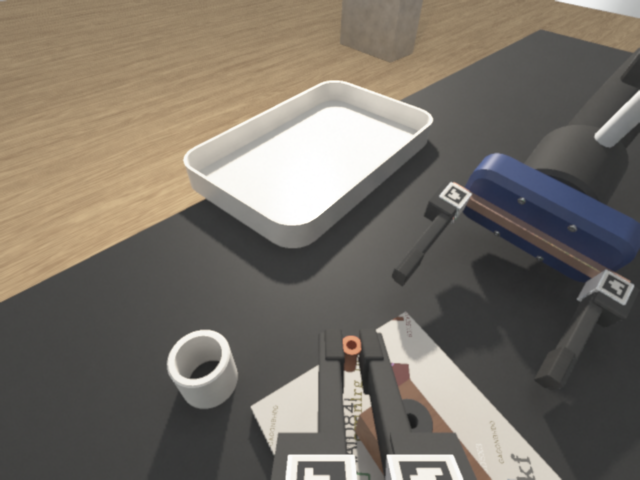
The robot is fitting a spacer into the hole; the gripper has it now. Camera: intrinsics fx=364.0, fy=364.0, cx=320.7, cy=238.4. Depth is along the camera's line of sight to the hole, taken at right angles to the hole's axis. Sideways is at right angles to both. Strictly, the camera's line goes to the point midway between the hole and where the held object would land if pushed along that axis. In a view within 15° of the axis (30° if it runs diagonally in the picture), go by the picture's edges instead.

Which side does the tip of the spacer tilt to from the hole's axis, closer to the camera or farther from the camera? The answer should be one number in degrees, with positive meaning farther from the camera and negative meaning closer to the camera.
-3

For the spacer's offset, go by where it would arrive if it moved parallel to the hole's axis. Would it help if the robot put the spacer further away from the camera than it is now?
No

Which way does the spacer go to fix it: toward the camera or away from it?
Toward the camera, 1.0 mm.

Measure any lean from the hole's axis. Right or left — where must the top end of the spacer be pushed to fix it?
It must be pushed to the right.

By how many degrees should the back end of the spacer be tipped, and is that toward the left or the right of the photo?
3°, toward the right.

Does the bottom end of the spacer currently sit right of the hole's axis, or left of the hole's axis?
Left

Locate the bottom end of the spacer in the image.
[349, 365]

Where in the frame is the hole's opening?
[411, 420]

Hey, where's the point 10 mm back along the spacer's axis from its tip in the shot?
[350, 354]

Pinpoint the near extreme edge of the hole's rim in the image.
[408, 427]

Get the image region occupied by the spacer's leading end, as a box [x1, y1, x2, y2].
[342, 359, 356, 372]

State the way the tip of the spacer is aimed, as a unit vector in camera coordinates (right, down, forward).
[0.00, 0.74, 0.67]

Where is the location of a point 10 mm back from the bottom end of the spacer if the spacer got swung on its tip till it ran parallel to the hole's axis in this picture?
[351, 355]

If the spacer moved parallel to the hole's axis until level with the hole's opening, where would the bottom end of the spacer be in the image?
[345, 386]
